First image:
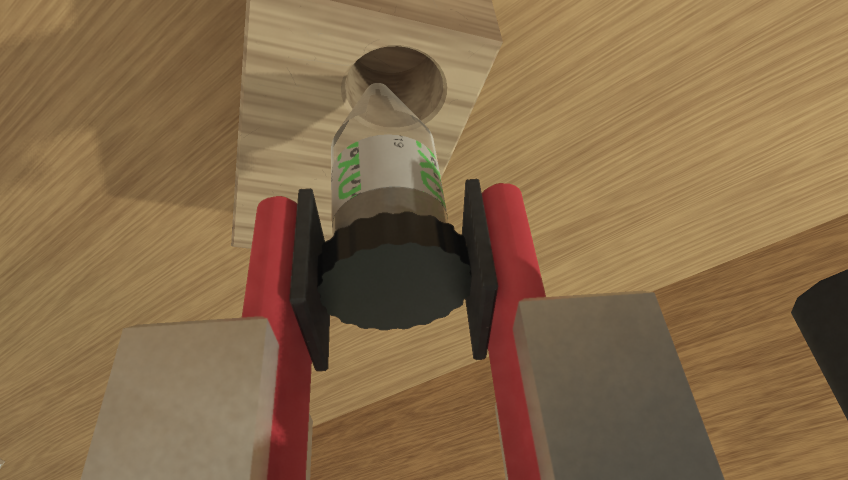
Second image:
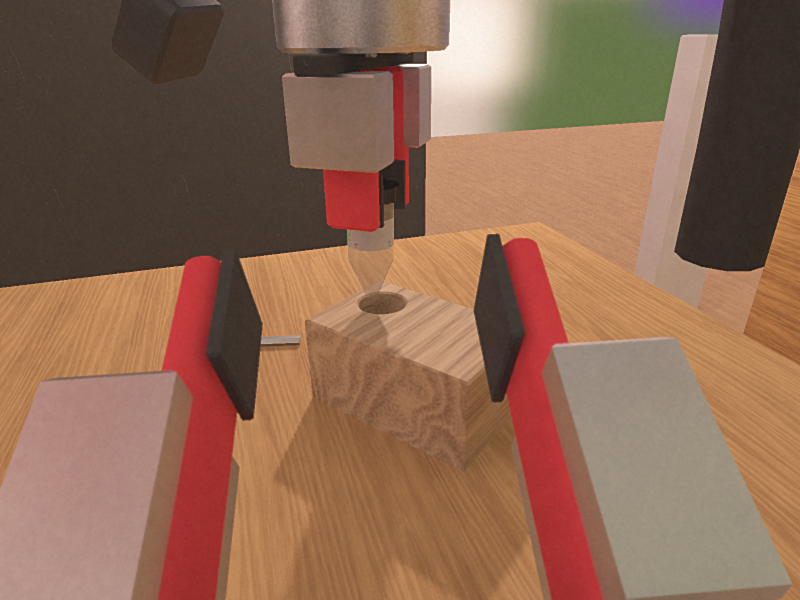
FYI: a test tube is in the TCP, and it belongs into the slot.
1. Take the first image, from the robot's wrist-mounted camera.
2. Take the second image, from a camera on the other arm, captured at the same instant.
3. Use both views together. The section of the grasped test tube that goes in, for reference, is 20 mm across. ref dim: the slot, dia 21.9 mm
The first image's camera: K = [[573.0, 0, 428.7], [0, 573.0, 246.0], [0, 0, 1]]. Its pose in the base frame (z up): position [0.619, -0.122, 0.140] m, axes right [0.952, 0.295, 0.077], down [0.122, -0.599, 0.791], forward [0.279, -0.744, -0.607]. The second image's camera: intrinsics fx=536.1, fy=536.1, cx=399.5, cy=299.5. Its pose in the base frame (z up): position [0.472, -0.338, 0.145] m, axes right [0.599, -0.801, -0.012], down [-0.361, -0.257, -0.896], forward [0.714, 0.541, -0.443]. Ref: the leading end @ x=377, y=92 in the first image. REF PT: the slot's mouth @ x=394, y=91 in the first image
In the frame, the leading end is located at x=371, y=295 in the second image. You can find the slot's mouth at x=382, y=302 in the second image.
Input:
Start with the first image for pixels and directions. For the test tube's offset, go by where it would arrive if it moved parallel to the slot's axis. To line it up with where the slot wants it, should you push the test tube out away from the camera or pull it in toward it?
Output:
Push out

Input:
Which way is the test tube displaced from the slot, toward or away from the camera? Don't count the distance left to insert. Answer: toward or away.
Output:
toward

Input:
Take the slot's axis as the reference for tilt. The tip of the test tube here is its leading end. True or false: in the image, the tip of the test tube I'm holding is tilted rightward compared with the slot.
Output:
False

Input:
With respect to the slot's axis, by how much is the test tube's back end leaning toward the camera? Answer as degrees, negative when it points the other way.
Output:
0
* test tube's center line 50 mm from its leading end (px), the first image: x=396, y=289
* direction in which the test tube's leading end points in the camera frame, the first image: [-0.11, -0.79, 0.60]
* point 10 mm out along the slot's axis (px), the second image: x=381, y=282
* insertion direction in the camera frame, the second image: [0.01, 0.90, 0.44]
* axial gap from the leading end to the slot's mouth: 4.5 mm
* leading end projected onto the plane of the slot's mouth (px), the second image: x=372, y=304
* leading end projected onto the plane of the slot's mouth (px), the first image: x=377, y=79

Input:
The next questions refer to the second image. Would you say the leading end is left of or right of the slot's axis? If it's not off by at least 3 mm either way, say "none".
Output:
left

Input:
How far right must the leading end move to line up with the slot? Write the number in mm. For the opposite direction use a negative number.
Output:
4.6
